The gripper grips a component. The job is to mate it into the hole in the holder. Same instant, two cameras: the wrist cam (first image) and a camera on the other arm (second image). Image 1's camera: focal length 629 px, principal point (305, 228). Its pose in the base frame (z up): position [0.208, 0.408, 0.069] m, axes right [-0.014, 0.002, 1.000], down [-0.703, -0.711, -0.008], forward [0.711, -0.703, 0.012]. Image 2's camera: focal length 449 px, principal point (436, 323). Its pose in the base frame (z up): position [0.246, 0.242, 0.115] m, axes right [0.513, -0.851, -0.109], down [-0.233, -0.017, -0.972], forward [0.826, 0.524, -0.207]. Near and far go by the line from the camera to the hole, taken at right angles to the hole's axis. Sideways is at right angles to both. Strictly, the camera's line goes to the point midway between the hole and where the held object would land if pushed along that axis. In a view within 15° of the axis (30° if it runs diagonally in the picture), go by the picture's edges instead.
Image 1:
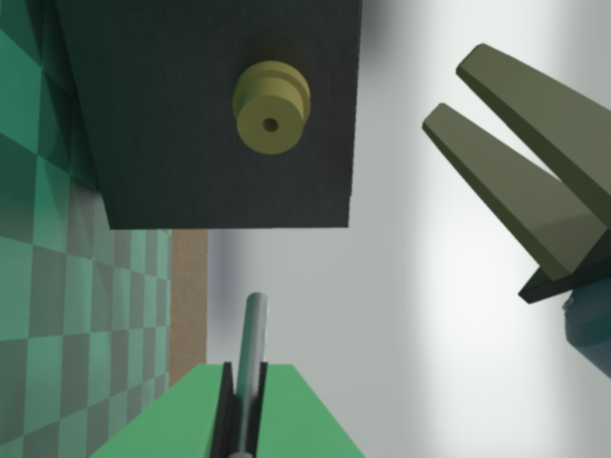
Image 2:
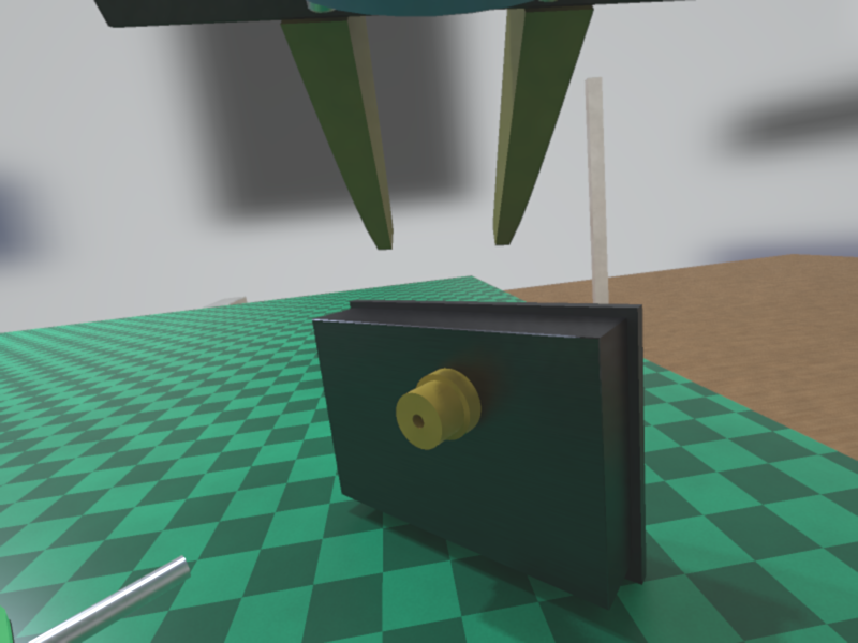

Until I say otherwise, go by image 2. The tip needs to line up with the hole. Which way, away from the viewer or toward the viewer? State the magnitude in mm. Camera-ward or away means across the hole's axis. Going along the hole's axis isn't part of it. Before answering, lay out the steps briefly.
Image 2: tip at (186, 566), hole at (418, 421)
Image 1: tip at (257, 301), hole at (270, 125)
Let g be the gap along the axis, d the offset away from image 2's camera, and s the offset downward in image 2
s ≈ 0.6 mm
In image 2 it looks 47.7 mm out along the axis: 0.75 g + 0.66 d = 47.7
In image 1 it looks 30.8 mm out along the axis: 0.47 g - 0.69 d + 0.54 s = 30.8
Solving: g = 64.1 mm, d = -0.5 mm
Answer: 0.5 mm away

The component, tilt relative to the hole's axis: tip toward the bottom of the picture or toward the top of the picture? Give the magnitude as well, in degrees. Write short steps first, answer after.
Tip at (186, 566)
10 mm back along its center line: (119, 604)
If it were straight, that would be at (120, 606)
The difference has a component of 2.0 px toward the top of the picture
At about 6.41 px/mm, that's 2.0 / 6.41 = 0.3 mm
Its rear end leans asin(0.3 / 10) = 2° that way, so its tip points toward the bottom of the picture
Answer: 2° down

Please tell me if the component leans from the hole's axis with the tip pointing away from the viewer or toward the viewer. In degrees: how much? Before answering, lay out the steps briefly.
Tip at (186, 566)
10 mm back along its center line: (119, 604)
If it were straight, that would be at (120, 606)
The difference has a component of 0.8 px away from the viewer
At about 1.09 px/mm, that's 0.8 / 1.09 = 0.7 mm
Its rear end leans asin(0.7 / 10) = 4° that way, so its tip points toward the viewer
Answer: 4° toward
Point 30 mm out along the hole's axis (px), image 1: (266, 190)
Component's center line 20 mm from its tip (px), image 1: (249, 385)
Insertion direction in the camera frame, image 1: [-0.01, -0.61, 0.79]
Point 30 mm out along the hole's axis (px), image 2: (335, 471)
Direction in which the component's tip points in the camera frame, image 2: [0.67, -0.24, 0.70]
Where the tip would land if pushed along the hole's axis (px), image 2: (419, 422)
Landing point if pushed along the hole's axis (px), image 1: (269, 127)
